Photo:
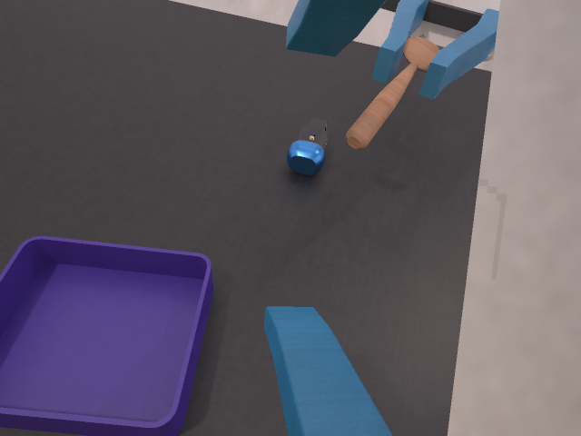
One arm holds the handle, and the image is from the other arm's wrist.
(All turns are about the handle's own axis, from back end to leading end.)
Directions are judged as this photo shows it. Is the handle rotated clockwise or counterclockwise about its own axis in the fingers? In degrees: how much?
Clockwise, 18°
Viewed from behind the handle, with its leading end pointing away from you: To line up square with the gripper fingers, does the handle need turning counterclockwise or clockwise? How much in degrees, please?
Clockwise, 18°
